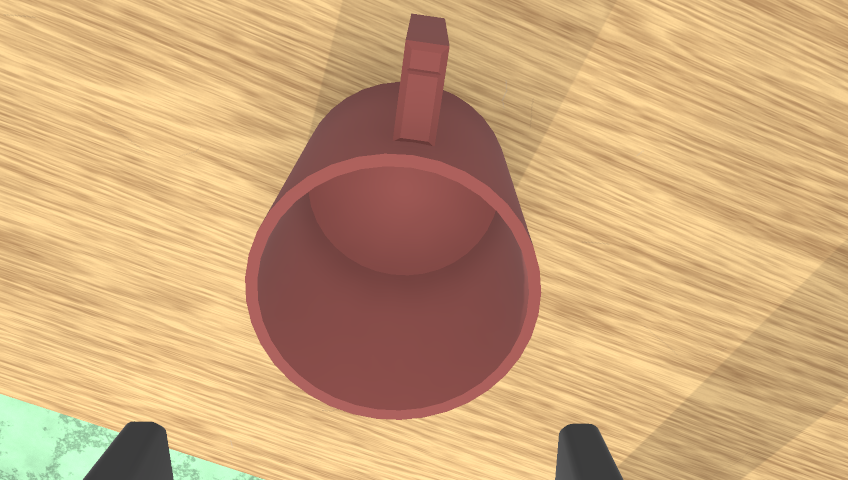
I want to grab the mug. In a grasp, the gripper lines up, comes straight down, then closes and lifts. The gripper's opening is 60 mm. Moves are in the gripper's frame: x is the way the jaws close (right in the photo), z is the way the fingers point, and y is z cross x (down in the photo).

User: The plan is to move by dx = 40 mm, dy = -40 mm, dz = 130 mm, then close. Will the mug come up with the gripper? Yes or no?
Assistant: No

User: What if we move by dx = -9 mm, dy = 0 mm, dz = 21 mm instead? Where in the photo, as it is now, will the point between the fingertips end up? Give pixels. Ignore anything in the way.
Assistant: [324, 381]
